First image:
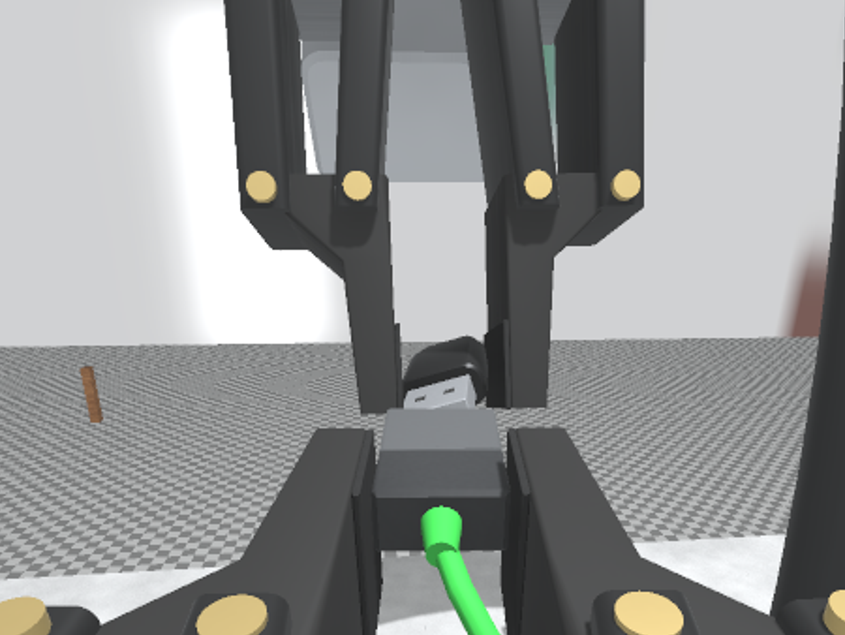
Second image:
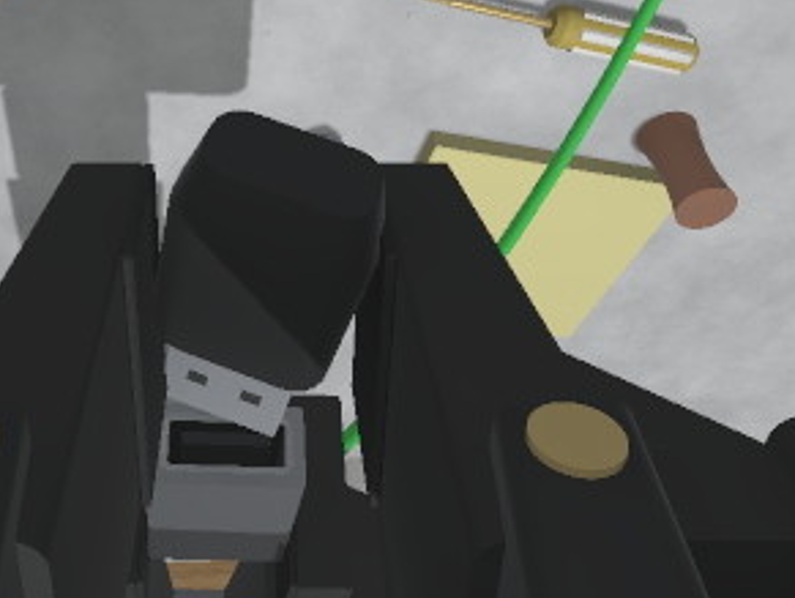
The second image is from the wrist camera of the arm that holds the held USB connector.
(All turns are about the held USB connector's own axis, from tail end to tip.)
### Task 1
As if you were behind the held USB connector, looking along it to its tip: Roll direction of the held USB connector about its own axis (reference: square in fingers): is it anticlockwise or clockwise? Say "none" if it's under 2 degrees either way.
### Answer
Clockwise

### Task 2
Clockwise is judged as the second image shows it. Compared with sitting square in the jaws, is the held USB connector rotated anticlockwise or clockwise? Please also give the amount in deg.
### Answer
Clockwise, 18 degrees
